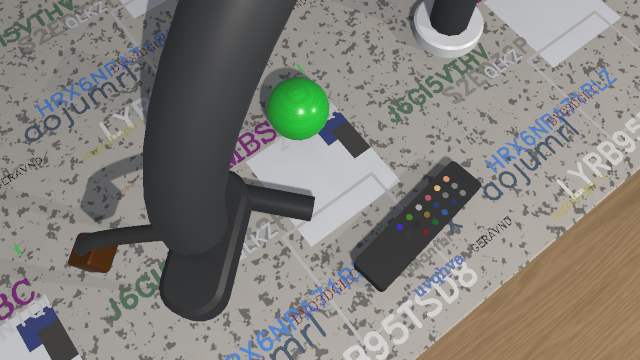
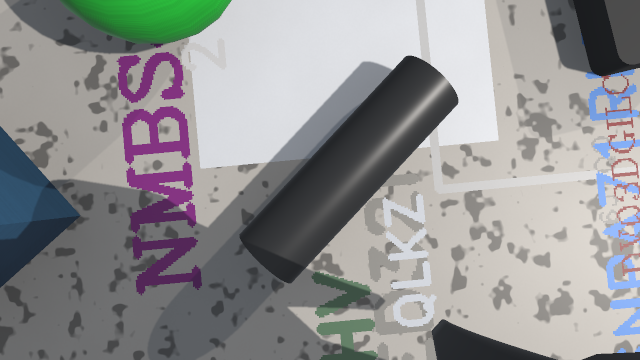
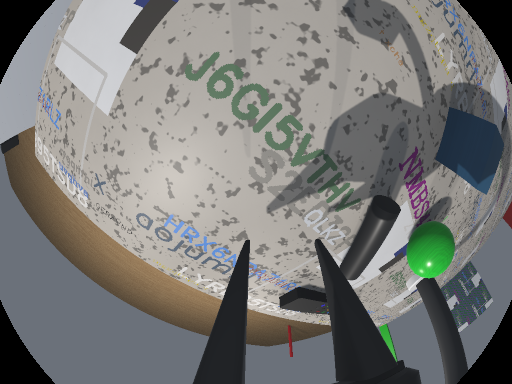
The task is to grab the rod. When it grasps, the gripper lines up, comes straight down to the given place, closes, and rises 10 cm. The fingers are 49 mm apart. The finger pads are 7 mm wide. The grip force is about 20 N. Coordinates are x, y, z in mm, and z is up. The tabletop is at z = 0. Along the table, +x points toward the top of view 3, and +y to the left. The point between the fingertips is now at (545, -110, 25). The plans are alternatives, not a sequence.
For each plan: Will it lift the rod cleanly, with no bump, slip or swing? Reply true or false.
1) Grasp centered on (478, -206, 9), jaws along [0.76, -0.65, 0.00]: false
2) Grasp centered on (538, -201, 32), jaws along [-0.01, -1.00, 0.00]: false
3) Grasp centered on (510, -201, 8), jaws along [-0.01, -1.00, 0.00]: true
